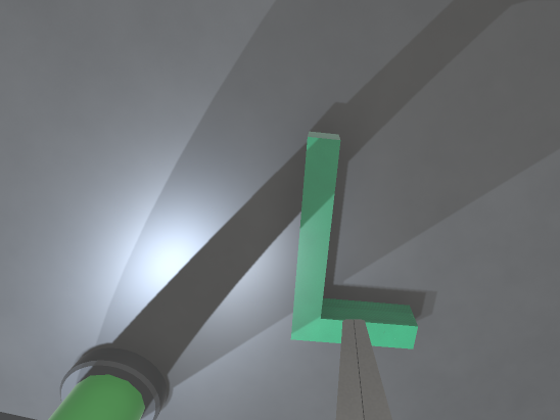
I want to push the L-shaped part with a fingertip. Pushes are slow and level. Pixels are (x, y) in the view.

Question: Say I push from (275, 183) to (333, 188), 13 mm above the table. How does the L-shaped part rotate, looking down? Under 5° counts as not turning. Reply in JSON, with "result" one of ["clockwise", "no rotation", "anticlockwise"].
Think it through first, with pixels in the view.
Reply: In the view, it goes mostly right.
The center of mass is at (331, 269).
The push's line passes above the center of mass.
Pushing right, above the center of mass, turns it clockwise.
Answer: {"result": "clockwise"}
